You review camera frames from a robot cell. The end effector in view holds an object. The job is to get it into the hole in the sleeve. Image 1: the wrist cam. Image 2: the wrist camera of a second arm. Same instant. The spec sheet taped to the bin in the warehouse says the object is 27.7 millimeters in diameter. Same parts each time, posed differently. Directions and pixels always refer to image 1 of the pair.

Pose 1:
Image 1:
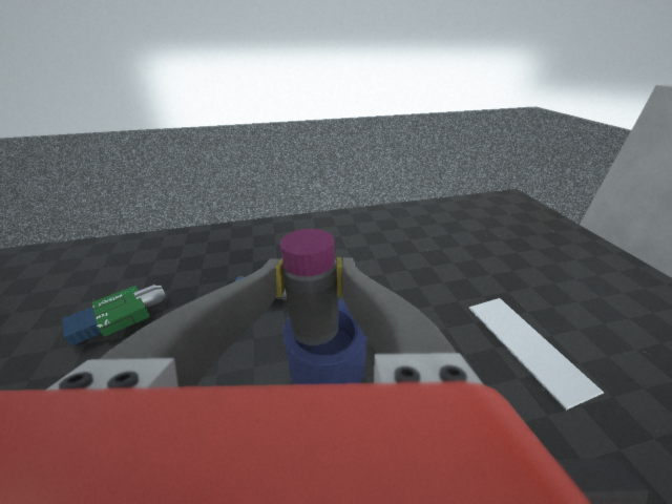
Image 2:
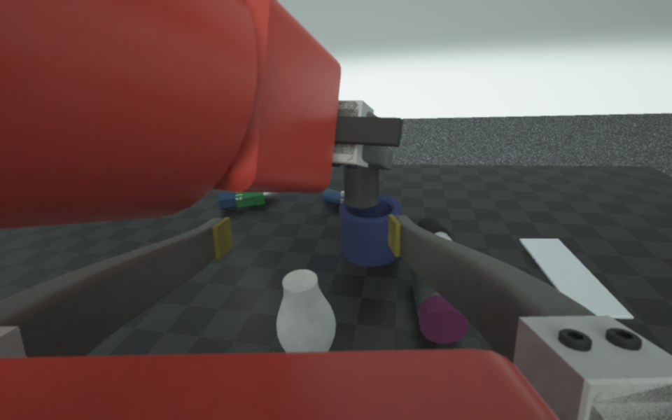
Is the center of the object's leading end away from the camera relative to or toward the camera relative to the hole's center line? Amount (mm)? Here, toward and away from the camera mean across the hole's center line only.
Toward, 4 mm
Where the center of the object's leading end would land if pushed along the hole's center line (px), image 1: (315, 333)
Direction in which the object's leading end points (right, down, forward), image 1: [0.03, 0.85, 0.52]

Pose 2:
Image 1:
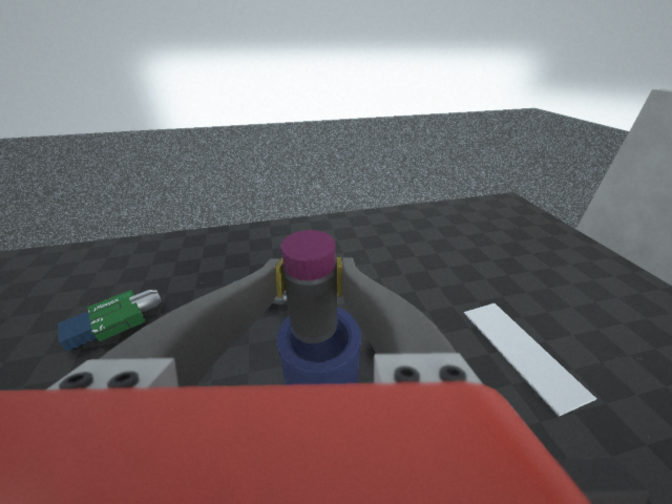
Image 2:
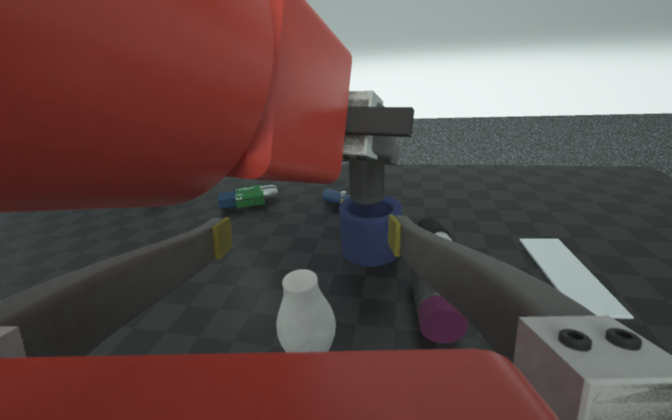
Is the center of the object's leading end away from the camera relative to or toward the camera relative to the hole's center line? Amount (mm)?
Away, 1 mm
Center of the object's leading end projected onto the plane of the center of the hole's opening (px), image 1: (314, 333)
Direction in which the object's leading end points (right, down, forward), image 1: [0.01, 0.81, 0.59]

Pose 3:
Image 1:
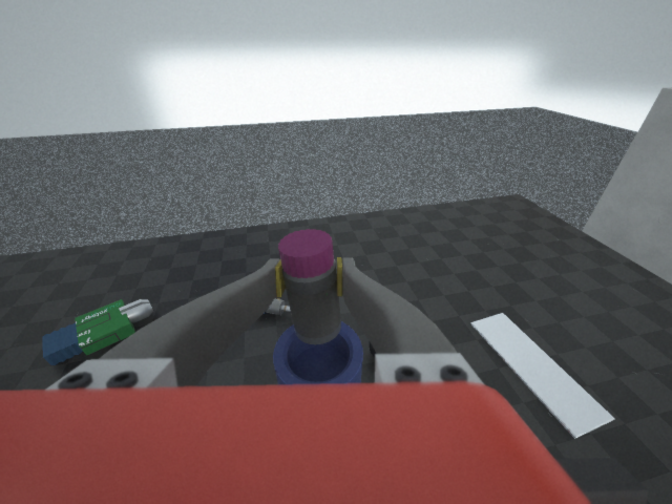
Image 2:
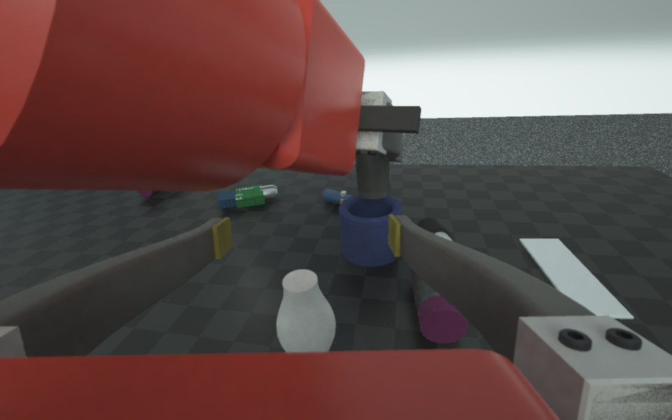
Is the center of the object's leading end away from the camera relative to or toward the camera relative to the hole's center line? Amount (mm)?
Away, 12 mm
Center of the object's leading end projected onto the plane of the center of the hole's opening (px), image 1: (318, 333)
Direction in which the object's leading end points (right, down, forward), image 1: [0.08, 0.84, 0.54]

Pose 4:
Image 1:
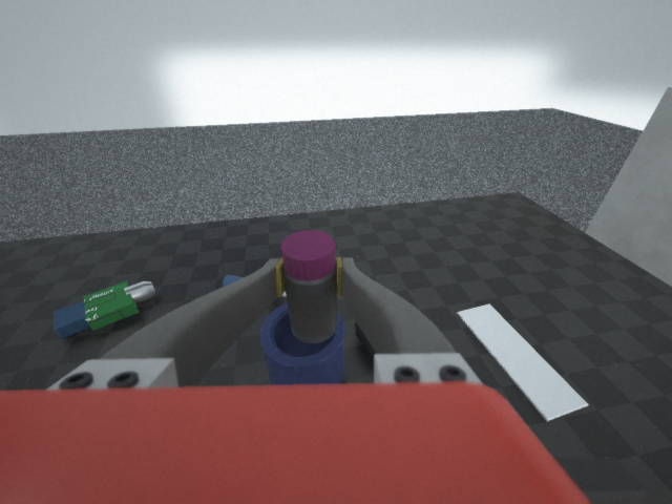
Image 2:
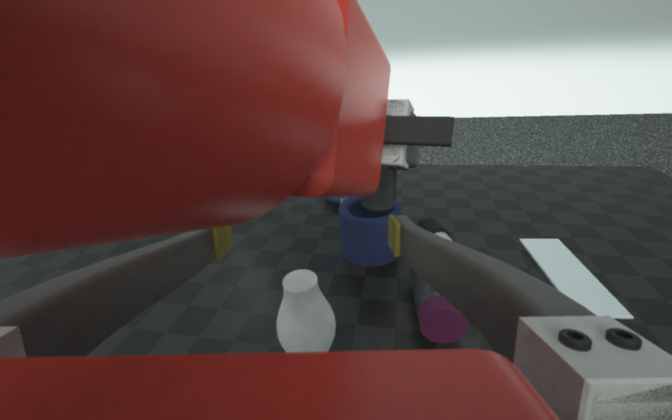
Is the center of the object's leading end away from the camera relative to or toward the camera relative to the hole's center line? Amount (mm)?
Toward, 2 mm
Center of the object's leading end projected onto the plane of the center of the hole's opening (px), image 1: (314, 329)
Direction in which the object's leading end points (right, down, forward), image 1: [0.01, 0.81, 0.59]
